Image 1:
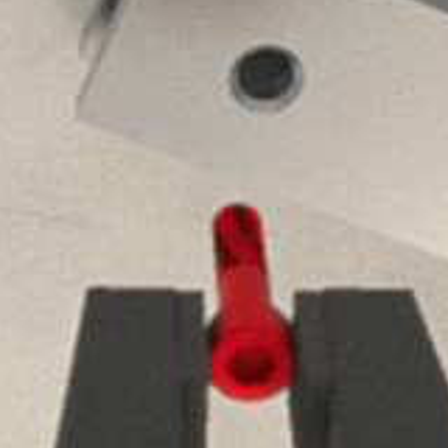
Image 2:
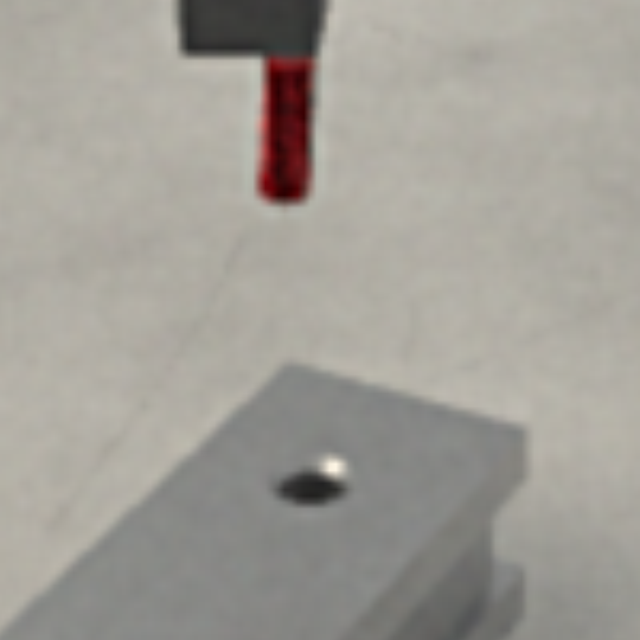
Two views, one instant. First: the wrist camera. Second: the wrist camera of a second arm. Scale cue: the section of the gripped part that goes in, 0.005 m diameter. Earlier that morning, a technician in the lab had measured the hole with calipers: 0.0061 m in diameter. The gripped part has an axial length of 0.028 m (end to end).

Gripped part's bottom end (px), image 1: (236, 224)
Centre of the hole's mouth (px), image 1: (266, 79)
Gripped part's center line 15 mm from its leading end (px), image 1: (244, 295)
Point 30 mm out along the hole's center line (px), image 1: (284, 213)
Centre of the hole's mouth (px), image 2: (311, 480)
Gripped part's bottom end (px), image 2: (283, 194)
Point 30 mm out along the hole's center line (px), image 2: (305, 194)
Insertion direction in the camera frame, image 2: [0.01, 0.92, 0.40]
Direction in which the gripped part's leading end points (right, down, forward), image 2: [-0.05, 0.91, 0.40]
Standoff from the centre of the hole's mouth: 27.7 mm
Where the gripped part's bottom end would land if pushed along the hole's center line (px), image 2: (291, 453)
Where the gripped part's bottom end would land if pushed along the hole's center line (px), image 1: (225, 100)

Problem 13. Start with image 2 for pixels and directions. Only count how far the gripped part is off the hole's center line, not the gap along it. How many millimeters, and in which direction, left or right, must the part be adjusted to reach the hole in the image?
1.8 mm, right

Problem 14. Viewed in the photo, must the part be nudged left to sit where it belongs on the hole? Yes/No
No

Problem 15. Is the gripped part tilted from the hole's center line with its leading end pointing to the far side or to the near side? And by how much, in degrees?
0°

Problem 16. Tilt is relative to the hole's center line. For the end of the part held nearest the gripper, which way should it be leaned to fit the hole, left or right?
left

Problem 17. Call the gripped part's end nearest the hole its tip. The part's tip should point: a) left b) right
b

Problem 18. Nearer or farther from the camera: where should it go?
nearer

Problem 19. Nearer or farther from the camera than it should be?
farther

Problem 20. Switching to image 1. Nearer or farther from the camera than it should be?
farther

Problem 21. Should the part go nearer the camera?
Yes

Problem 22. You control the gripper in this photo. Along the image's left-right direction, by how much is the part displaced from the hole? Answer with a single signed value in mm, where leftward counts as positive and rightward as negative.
+4.6 mm

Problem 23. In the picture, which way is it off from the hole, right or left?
left
